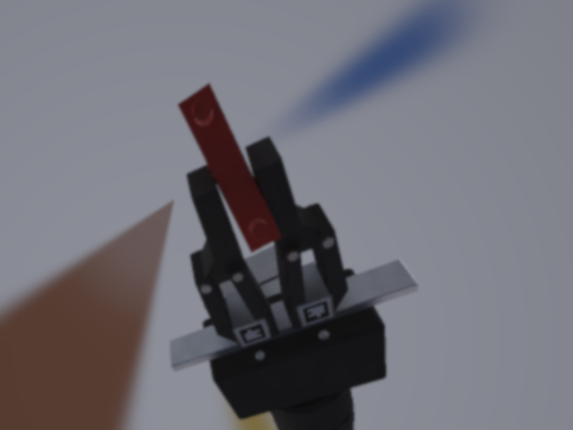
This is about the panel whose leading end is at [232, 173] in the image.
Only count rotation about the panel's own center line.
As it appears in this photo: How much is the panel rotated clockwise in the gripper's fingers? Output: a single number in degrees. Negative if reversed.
-7
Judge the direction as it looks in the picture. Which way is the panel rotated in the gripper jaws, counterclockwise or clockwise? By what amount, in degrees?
counterclockwise, 7°
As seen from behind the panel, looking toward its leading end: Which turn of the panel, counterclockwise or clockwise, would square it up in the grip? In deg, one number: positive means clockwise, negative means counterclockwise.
-7
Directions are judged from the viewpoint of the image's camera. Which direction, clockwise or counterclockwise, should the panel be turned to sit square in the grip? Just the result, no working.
clockwise
